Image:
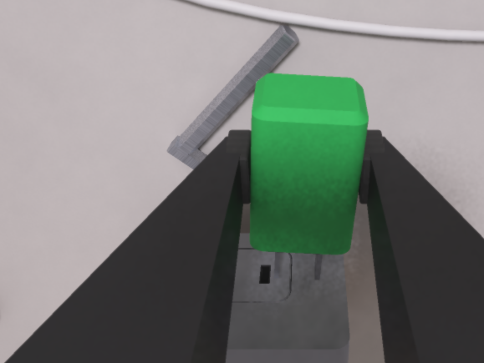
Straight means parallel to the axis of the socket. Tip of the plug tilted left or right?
Left
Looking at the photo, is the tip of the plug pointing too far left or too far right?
It's pointing too far left.
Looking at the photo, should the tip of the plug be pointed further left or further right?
It should be pointed further right.
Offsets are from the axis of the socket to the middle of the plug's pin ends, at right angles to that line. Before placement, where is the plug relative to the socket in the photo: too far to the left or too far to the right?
It's too far to the right.
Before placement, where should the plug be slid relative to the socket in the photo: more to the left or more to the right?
It should be slid more to the left.
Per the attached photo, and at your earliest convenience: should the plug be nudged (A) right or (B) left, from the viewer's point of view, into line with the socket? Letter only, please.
B
